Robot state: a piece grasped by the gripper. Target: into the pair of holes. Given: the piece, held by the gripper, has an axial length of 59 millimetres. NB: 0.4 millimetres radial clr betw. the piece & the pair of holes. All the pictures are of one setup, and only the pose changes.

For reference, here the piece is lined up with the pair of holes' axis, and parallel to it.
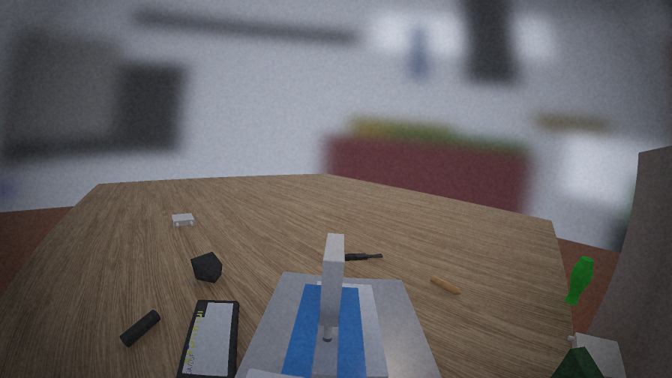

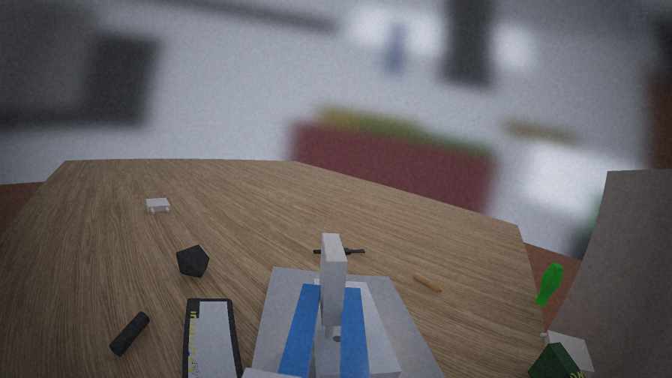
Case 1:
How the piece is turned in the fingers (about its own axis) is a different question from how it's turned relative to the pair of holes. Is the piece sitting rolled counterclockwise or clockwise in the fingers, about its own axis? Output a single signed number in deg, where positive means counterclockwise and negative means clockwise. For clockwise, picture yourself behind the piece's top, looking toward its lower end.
7
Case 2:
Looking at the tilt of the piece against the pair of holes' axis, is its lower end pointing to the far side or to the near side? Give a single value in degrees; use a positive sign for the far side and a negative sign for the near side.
-1
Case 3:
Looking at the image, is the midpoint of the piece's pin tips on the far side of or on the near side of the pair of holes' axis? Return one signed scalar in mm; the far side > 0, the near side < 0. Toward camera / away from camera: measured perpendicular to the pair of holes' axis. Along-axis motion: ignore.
-3.0
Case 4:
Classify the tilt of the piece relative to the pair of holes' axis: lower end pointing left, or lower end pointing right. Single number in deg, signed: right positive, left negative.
6
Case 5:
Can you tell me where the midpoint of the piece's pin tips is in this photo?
(327, 323)
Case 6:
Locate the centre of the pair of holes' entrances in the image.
(335, 324)

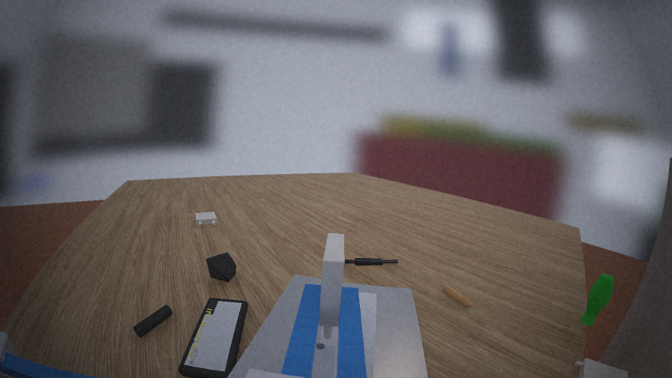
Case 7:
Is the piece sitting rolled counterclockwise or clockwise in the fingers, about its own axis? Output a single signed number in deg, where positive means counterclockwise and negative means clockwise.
0
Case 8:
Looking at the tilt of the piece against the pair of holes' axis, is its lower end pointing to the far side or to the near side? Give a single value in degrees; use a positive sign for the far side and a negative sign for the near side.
-1
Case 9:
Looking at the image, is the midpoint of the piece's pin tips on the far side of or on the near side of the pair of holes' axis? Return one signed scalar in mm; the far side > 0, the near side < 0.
-0.2
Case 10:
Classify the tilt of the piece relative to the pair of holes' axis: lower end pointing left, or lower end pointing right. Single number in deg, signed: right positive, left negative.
0
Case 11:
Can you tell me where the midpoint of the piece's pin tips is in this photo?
(328, 323)
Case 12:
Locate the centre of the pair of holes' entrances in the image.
(324, 332)

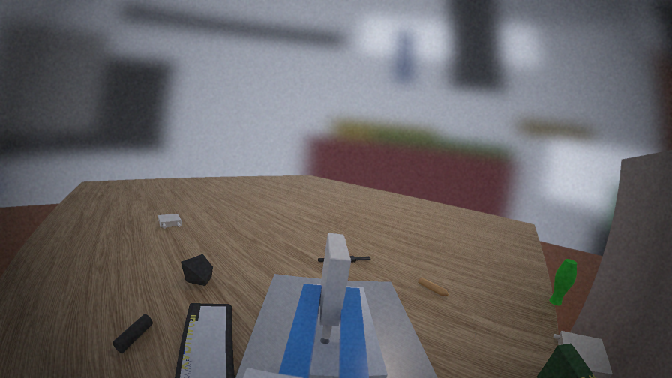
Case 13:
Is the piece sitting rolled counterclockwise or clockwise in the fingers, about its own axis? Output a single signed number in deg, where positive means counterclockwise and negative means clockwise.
5
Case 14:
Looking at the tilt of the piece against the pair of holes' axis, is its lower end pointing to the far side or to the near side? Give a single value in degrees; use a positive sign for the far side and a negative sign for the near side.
-1
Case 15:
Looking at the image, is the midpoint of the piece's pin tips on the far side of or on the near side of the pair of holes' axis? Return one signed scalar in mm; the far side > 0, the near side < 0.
-2.3
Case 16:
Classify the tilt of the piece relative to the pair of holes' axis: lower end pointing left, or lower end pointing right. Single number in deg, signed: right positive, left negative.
-2
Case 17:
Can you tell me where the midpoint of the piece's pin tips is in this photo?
(325, 323)
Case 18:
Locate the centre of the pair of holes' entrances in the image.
(324, 327)

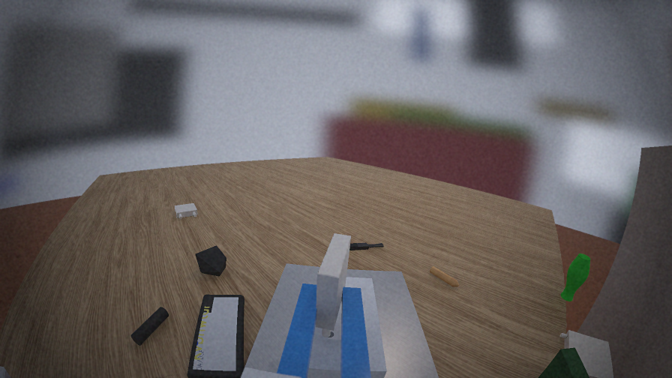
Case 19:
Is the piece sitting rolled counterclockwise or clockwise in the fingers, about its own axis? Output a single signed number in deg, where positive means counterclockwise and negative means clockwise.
-9
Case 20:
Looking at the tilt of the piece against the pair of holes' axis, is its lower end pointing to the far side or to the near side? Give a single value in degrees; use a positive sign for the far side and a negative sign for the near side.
6
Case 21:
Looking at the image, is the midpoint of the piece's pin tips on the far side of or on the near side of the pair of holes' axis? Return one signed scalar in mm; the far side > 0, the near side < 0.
-3.6
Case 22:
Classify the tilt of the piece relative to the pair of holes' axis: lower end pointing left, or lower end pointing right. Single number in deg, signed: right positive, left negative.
0
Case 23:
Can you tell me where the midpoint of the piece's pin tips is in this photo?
(330, 319)
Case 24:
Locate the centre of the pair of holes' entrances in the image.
(330, 320)

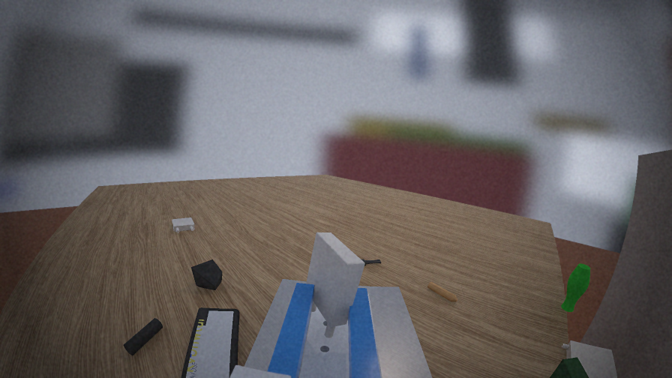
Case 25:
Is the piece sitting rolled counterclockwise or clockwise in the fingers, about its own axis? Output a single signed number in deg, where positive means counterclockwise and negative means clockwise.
29
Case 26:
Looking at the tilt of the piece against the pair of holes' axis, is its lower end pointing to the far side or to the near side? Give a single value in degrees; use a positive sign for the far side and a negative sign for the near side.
0
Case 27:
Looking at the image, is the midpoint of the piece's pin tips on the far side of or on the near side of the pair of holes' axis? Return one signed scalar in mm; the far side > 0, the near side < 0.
0.0
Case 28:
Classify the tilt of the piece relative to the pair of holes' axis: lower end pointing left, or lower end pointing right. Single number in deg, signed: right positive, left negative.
-8
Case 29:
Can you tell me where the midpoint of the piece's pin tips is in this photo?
(319, 322)
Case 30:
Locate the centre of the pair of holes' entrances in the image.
(325, 335)

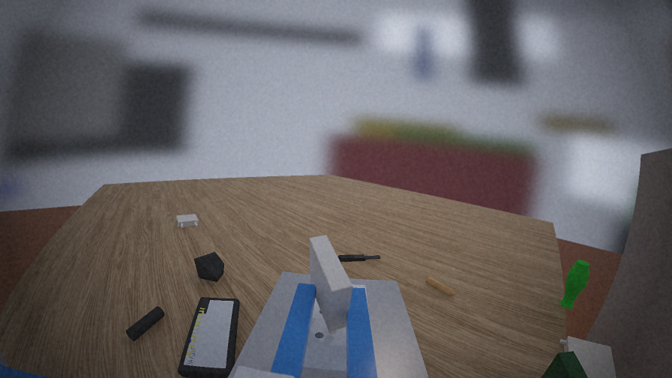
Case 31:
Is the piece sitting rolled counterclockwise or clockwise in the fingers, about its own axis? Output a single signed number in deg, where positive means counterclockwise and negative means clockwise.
23
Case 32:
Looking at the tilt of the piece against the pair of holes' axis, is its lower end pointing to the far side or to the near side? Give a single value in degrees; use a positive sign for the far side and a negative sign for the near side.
20
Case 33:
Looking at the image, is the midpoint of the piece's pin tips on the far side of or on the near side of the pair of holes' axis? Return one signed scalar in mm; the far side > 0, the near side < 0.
-0.2
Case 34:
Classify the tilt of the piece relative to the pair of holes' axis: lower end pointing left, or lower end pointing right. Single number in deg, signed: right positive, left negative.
1
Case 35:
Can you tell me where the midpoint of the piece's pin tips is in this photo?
(326, 315)
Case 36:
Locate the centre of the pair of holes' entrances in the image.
(321, 322)

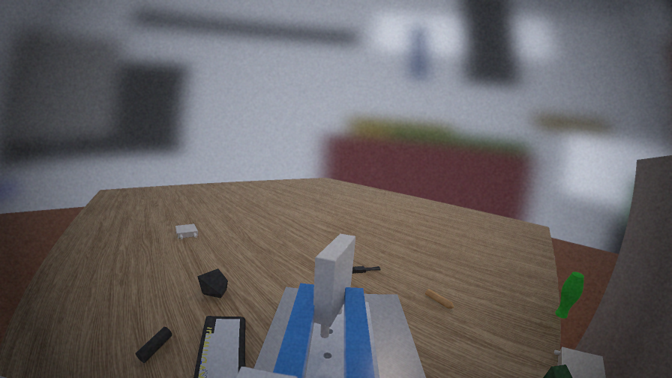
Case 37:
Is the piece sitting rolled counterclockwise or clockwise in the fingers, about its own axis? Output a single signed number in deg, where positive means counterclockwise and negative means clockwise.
-17
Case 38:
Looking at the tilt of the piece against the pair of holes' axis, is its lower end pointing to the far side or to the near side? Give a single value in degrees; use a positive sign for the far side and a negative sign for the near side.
-1
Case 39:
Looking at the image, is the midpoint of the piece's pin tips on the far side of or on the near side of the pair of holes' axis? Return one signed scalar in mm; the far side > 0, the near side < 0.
-6.8
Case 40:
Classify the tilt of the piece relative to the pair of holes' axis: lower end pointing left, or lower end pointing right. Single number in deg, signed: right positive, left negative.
1
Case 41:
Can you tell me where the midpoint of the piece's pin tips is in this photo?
(331, 323)
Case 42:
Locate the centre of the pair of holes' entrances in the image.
(328, 342)
